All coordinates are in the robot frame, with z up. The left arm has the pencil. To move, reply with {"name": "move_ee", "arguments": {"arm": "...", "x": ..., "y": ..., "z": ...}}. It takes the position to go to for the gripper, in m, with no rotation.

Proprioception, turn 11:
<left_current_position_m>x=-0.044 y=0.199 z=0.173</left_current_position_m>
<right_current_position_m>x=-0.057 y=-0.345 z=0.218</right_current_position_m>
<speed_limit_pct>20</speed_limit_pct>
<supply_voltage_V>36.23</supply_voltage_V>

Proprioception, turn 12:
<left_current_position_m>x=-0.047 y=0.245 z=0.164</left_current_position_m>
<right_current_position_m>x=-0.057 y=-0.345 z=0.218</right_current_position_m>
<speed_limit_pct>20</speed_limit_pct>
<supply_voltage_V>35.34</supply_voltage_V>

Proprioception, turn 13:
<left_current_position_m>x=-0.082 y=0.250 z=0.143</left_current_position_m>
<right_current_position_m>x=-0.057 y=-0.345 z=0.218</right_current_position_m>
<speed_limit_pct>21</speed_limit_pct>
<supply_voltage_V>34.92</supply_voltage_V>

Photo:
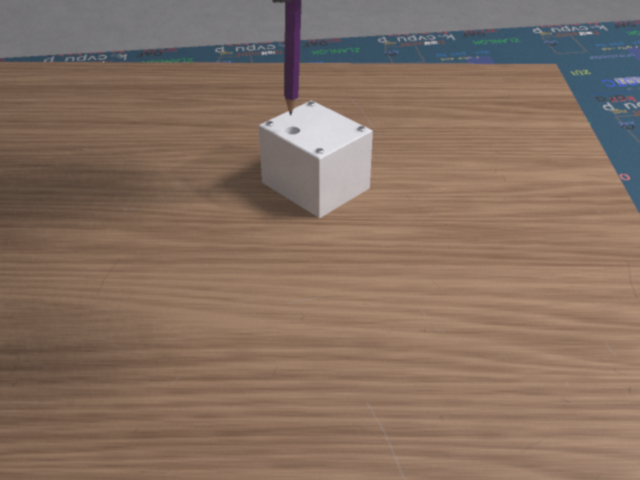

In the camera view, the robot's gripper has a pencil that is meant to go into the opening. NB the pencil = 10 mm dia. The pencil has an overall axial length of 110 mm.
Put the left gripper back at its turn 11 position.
{"name": "move_ee", "arguments": {"arm": "left", "x": -0.044, "y": 0.199, "z": 0.173}}
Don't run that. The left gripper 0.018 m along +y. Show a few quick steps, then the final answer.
Now at x=-0.082 y=0.250 z=0.143
Move by x=0.000 y=0.018 z=0.000
x: -0.082 + 0.000 = -0.082
y: 0.250 + 0.018 = 0.268
z: 0.143 + 0.000 = 0.143
Final answer: {"name": "move_ee", "arguments": {"arm": "left", "x": -0.082, "y": 0.268, "z": 0.143}}
